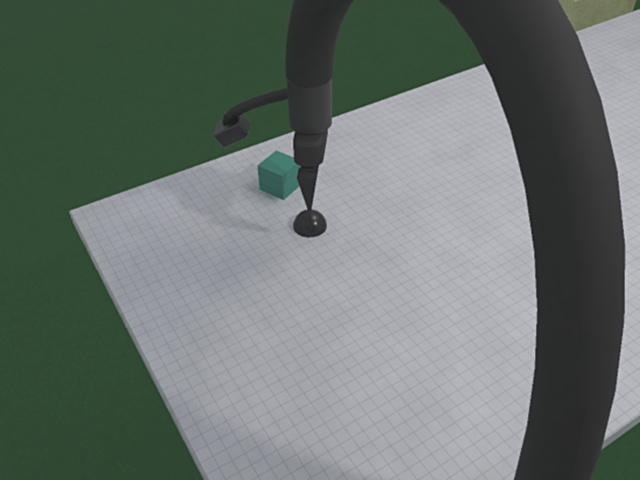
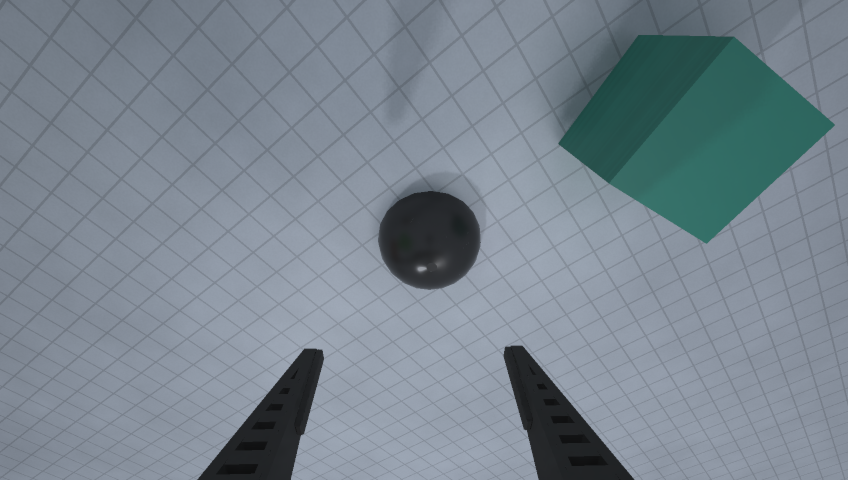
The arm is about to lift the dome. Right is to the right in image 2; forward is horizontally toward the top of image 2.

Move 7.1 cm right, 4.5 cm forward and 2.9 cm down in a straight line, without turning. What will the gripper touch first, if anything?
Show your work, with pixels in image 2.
Path of the gripper's tip: [414, 352] to [612, 196]
Height above the table: 6.8 cm to 3.9 cm
After 7.0 cm, a finger hits the plastic cube at [680, 226].
Answer: The plastic cube
